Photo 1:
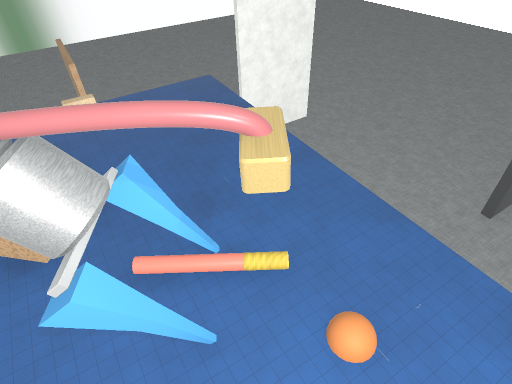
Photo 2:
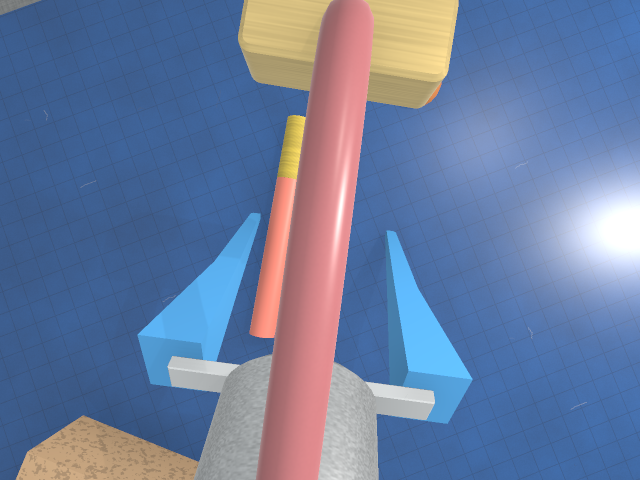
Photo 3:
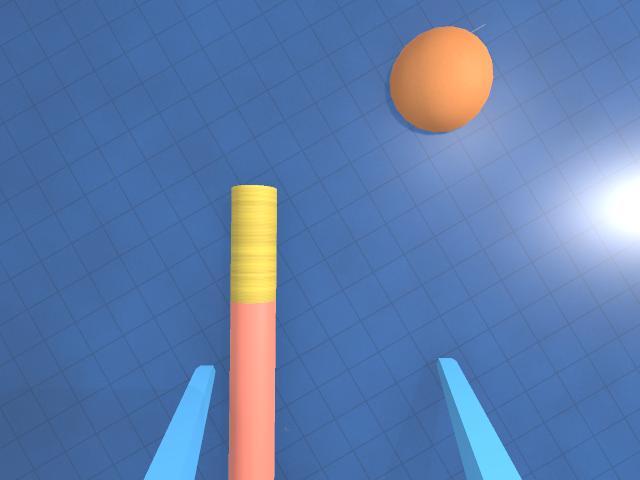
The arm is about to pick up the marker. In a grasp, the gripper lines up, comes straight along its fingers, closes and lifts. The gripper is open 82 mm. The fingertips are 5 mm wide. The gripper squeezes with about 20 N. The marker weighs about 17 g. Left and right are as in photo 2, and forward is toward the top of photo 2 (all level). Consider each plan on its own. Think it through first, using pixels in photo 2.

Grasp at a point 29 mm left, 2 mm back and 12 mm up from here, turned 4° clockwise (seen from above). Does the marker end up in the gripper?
Open fingertips: (211, 213) and (340, 238)
Their height above the table: 16 mm
Way in: clear.
The fingers overlap it by 2 mm from their tips.
They meet a corner or a slope.
That's too steep for friction to hold.
Answer: No.

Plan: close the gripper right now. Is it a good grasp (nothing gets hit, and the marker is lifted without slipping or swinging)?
Open fingertips: (260, 216) and (385, 232)
Their height above the table: 5 mm
Way in: clear.
The fingers overlap it by 16 mm from their tips.
Width at the pads: 15 mm
Once gripped, the pads press on it head-on.
Weight: about 17 g
Center of mass: (281, 225)
The pads can hold that.
Answer: Yes.

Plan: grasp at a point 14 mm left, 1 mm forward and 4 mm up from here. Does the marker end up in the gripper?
Open fingertips: (237, 213) and (364, 230)
Their height above the table: 9 mm
Way in: clear.
The fingers overlap it by 11 mm from their tips.
Width at the pads: 15 mm
Once gripped, the pads press on it about 5° from head-on.
Weight: about 17 g
Center of mass: (281, 225)
The pads can hold that.
Answer: Yes.

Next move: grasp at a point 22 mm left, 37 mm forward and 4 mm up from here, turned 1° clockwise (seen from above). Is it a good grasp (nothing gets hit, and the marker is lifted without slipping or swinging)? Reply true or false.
Open fingertips: (225, 157) and (351, 176)
Their height above the table: 9 mm
Way in: clear.
The fingers overlap it by 11 mm from their tips.
Width at the pads: 15 mm
Once gripped, the pads press on it head-on.
Weight: about 17 g
Center of mass: (281, 225)
The pads can hold that.
Answer: true

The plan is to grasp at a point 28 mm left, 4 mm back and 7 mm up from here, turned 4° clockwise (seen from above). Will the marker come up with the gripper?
Open fingertips: (215, 217) and (343, 242)
Their height above the table: 12 mm
Way in: clear.
The fingers overlap it by 8 mm from their tips.
Width at the pads: 14 mm
Once gripped, the pads press on it about 15° from head-on.
Weight: about 17 g
Center of mass: (281, 225)
The pads can hold that.
Answer: Yes.

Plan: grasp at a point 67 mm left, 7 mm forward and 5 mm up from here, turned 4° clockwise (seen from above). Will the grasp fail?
Open fingertips: (155, 200) and (280, 225)
Their height above the table: 10 mm
Way in: a finger hits the marker at (278, 235).
Answer: Yes.

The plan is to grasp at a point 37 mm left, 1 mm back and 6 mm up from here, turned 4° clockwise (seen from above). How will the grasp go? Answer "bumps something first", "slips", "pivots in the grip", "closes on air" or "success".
Open fingertips: (200, 212) and (327, 237)
Their height above the table: 11 mm
Way in: clear.
The fingers overlap it by 8 mm from their tips.
Width at the pads: 15 mm
Once gripped, the pads press on it about 15° from head-on.
Weight: about 17 g
Center of mass: (281, 225)
The pads can hold that.
Answer: success
